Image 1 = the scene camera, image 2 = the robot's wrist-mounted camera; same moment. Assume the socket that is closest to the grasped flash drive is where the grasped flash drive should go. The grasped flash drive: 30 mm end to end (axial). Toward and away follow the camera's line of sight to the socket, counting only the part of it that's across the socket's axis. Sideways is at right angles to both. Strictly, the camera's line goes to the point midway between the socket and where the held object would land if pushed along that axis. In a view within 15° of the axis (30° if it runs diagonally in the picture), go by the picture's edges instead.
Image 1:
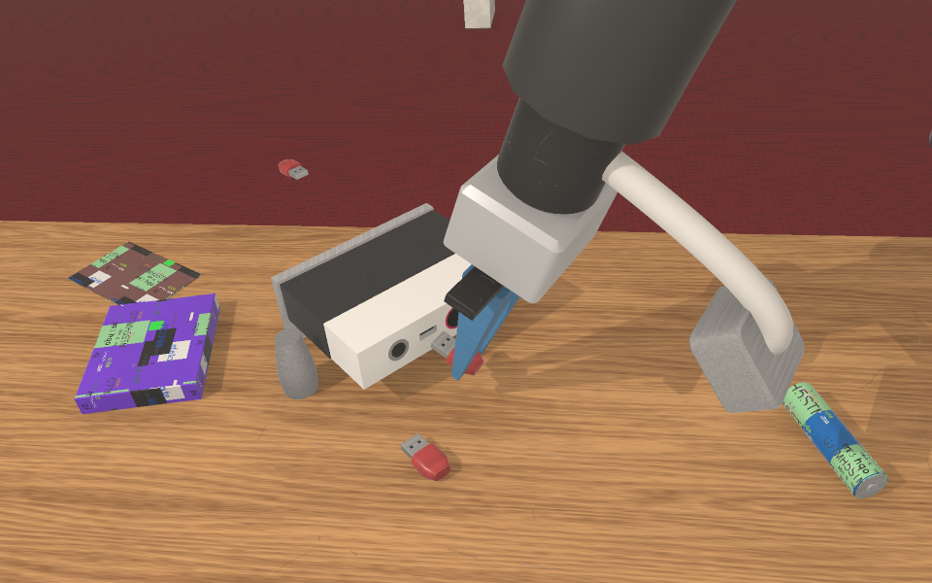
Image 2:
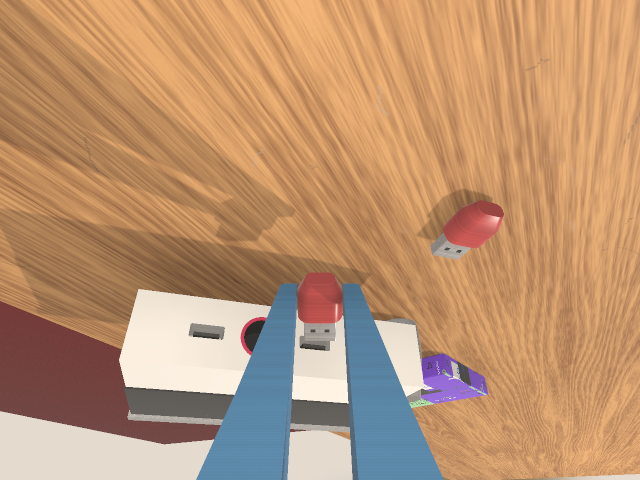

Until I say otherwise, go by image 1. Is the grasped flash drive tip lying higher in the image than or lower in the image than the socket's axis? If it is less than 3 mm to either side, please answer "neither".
neither
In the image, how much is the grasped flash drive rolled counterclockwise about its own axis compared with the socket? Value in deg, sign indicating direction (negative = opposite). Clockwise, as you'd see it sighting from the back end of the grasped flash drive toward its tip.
-3
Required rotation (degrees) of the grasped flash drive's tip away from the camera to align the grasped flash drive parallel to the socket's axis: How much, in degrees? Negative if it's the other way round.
26
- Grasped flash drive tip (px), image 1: (436, 338)
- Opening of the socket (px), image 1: (428, 332)
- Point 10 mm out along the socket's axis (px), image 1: (439, 341)
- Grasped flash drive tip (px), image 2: (319, 336)
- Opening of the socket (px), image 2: (314, 343)
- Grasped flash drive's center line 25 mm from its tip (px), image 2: (319, 288)
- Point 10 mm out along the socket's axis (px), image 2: (322, 334)
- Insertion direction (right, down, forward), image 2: [-0.30, 0.54, 0.78]
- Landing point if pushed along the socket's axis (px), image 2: (314, 343)
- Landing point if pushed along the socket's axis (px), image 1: (428, 332)
